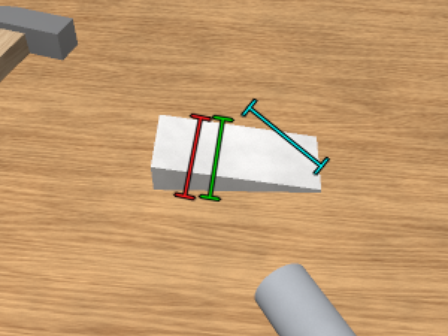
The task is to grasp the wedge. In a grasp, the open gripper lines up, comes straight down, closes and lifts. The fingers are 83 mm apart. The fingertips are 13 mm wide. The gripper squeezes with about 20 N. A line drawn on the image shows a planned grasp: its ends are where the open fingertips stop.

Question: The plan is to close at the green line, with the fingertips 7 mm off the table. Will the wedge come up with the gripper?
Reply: Yes.
